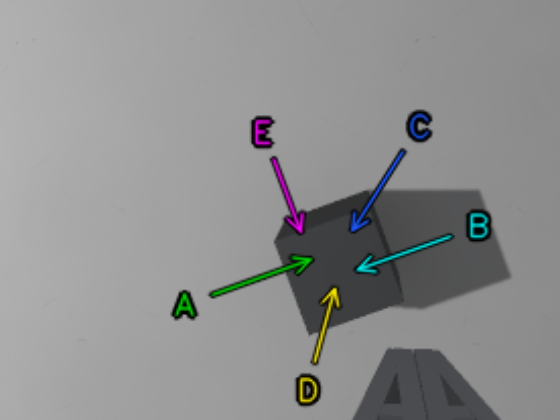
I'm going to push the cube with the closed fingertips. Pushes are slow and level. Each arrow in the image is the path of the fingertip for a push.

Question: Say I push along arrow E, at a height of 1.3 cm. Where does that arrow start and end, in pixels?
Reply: From (273, 159) to (300, 231)

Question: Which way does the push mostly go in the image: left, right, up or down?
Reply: down

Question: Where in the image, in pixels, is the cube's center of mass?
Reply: (340, 257)

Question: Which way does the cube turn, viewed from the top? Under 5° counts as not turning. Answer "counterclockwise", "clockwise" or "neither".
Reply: counterclockwise
